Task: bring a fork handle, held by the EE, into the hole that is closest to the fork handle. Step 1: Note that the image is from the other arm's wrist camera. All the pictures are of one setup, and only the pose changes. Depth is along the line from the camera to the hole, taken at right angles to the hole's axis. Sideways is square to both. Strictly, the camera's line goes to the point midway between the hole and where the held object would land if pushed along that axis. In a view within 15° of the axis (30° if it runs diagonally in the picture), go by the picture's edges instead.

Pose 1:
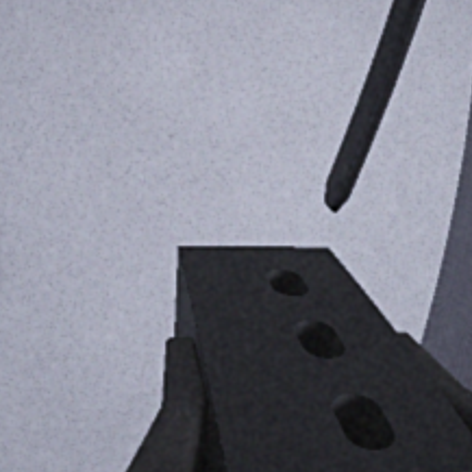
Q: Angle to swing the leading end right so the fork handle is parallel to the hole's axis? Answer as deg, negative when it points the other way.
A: 15
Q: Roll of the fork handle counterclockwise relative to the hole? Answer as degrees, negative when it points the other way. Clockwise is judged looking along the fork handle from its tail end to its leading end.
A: 6
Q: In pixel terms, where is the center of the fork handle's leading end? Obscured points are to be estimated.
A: (330, 206)
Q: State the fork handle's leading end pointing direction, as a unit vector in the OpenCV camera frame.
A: [-0.20, 0.78, 0.59]

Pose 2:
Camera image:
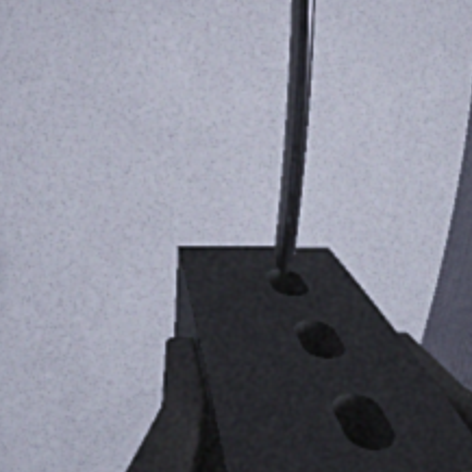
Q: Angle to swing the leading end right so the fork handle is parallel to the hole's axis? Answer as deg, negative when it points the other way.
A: 0
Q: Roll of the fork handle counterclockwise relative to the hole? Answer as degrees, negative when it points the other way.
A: 0
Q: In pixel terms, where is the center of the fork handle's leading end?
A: (282, 268)
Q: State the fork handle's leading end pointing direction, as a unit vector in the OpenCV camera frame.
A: [0.01, 0.89, 0.45]

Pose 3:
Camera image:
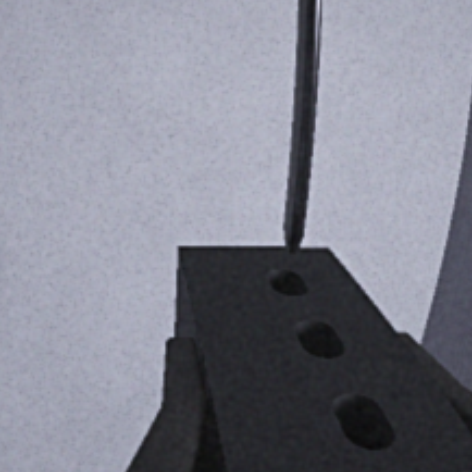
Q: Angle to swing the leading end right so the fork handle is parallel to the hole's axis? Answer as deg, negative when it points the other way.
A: 0
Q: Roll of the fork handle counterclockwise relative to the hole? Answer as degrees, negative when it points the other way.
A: 0
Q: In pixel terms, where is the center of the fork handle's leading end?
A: (291, 249)
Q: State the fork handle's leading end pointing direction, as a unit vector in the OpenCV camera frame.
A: [0.01, 0.89, 0.45]

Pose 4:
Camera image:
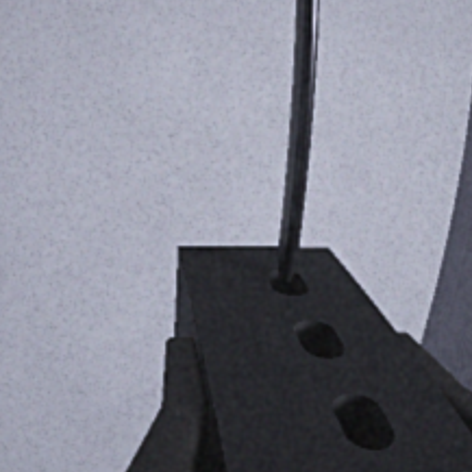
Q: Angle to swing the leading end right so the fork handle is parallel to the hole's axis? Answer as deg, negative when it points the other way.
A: 0
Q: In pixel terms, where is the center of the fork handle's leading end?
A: (284, 276)
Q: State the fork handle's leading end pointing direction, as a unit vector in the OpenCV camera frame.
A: [0.01, 0.89, 0.45]

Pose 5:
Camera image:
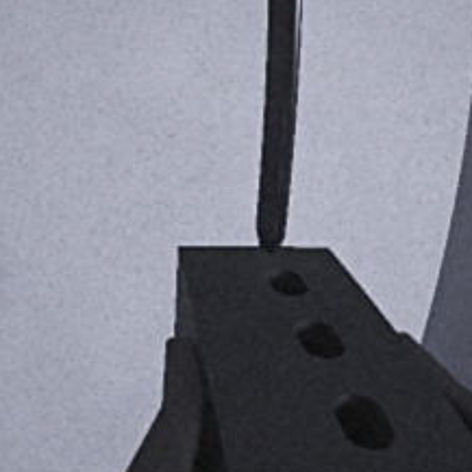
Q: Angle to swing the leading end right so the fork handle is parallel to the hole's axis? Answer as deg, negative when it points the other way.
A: 0
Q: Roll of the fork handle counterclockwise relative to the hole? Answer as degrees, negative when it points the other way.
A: 24
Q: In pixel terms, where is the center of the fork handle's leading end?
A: (268, 250)
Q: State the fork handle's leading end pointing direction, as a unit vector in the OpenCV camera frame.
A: [0.01, 0.89, 0.46]

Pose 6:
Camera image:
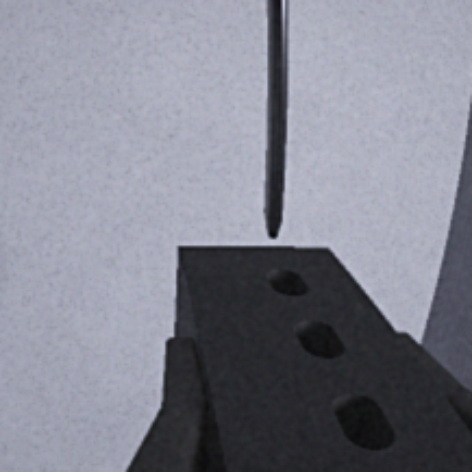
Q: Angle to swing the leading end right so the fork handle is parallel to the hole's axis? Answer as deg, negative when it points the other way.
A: -2
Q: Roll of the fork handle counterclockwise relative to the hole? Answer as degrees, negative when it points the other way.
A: -4
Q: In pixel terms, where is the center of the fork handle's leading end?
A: (271, 234)
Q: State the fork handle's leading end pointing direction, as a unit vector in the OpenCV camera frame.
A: [0.05, 0.89, 0.45]

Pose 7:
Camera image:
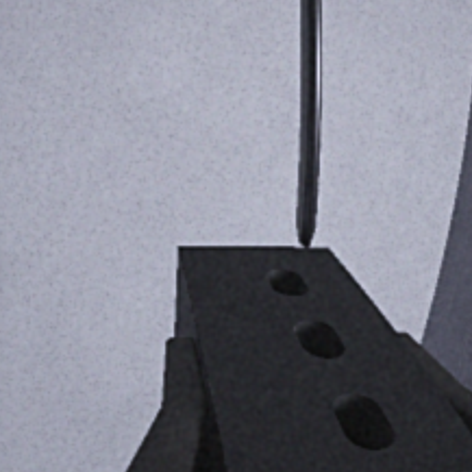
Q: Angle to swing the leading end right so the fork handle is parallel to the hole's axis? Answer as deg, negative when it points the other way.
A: -3
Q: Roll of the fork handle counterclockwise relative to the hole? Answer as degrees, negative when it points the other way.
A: -3
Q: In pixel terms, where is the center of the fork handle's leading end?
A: (304, 244)
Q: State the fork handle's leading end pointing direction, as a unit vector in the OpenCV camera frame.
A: [0.01, 0.96, 0.29]

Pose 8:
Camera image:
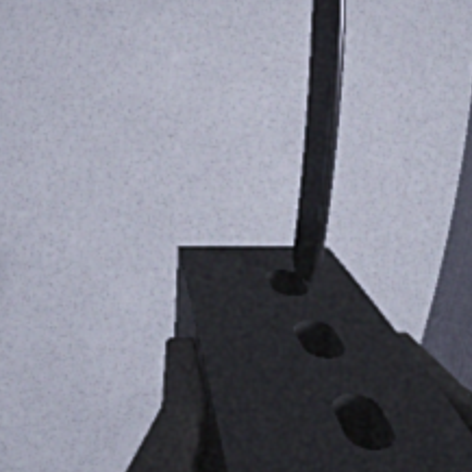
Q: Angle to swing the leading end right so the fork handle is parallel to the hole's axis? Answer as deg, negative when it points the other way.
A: 0
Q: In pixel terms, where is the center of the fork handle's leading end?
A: (304, 277)
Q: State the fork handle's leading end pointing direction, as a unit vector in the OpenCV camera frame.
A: [0.01, 0.89, 0.45]
